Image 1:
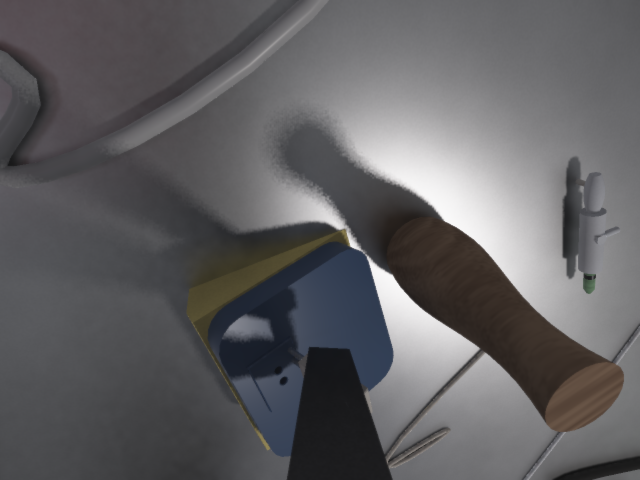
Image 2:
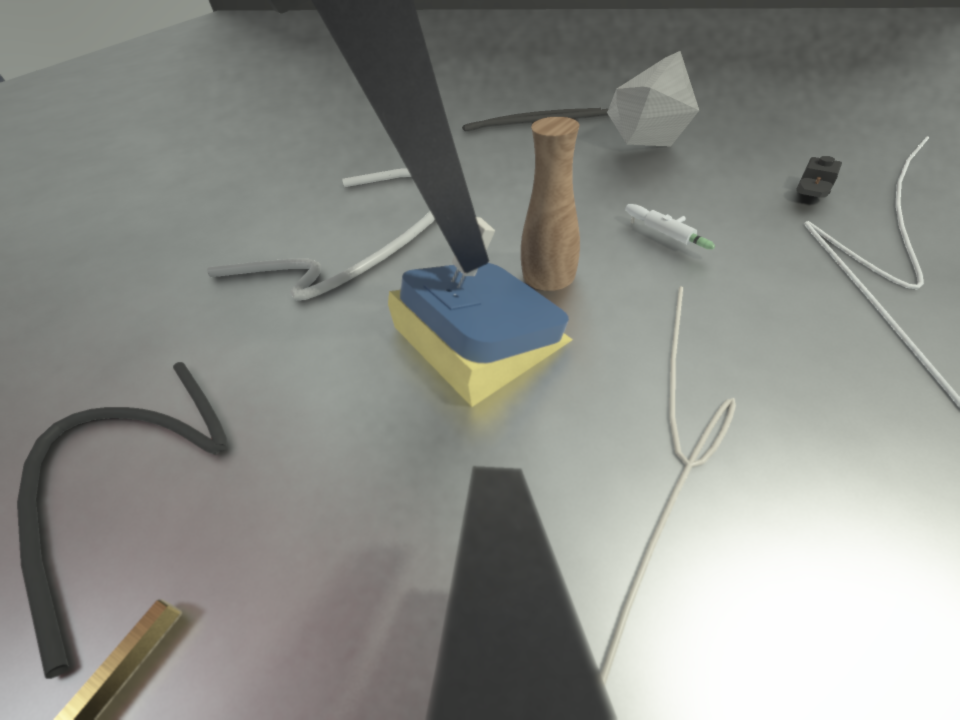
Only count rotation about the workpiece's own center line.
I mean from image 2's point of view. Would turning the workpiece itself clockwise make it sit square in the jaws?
Yes
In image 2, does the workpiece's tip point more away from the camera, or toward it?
Away
